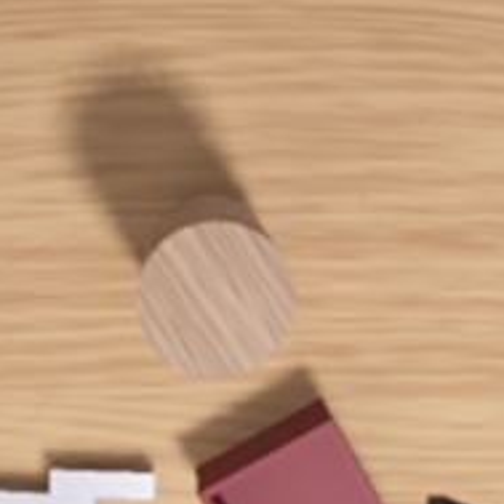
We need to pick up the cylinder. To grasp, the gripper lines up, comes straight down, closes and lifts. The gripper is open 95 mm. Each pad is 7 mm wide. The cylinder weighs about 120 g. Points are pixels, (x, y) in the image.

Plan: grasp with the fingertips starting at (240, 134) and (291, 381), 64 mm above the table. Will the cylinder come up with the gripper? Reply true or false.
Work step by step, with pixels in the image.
Way in: clear.
The fingers overlap it by 18 mm from their tips.
They meet a corner or a slope.
That's too steep for friction to hold.
Answer: false
